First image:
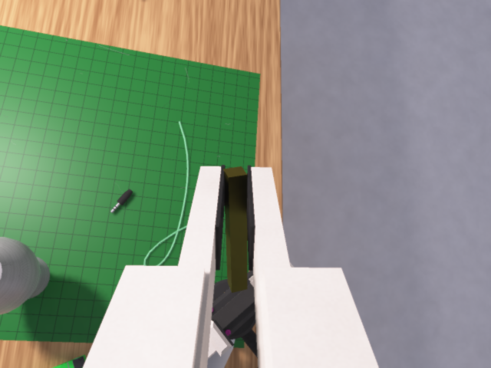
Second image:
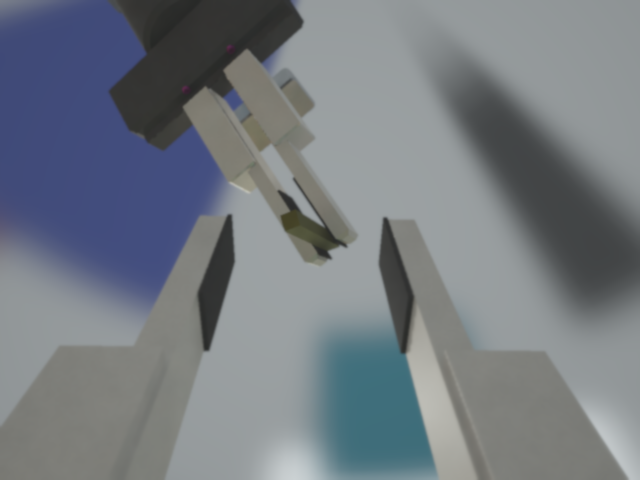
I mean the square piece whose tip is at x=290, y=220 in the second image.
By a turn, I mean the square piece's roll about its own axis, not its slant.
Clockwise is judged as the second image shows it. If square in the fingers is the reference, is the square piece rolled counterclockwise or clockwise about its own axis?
clockwise
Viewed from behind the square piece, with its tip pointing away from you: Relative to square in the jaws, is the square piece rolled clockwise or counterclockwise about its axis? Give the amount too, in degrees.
17° counterclockwise
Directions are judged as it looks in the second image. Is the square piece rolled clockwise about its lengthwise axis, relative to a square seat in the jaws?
yes
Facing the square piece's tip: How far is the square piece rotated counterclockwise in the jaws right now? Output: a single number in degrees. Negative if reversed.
-17
